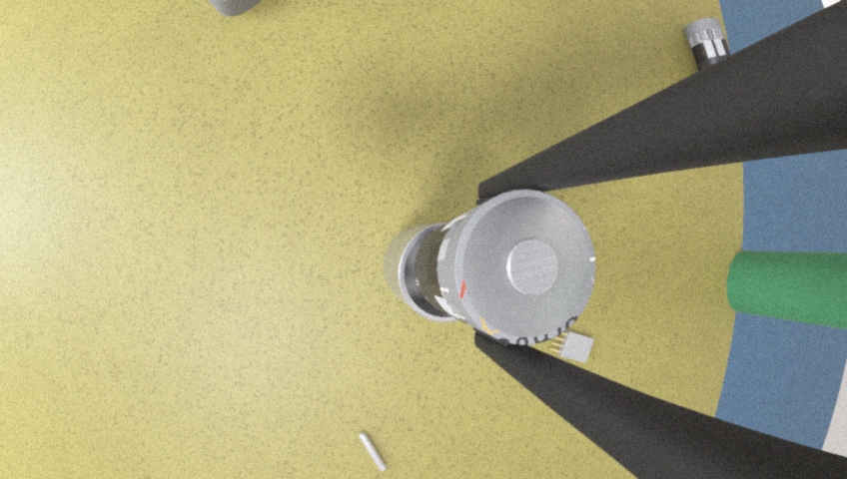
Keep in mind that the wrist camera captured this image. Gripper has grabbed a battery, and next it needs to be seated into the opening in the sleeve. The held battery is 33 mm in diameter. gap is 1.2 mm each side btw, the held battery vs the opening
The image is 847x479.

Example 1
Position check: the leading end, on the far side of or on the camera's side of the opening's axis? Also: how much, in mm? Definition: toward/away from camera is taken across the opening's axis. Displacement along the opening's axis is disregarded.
1 mm to the camera's side
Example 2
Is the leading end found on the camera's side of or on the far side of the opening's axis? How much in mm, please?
1 mm to the camera's side
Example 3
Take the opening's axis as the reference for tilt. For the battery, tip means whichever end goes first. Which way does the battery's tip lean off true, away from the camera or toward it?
Away
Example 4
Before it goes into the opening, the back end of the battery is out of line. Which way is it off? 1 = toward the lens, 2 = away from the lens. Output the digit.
1
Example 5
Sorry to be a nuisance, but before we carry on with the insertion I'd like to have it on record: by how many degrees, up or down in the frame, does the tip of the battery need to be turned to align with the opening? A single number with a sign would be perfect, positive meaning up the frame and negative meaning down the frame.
+3°
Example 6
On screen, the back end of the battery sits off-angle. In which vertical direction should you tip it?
Down
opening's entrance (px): (448, 273)
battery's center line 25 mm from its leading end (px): (480, 268)
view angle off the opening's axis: 19°
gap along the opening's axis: 13 mm
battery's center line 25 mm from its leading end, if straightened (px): (487, 274)
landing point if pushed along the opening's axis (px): (448, 265)
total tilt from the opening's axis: 7°
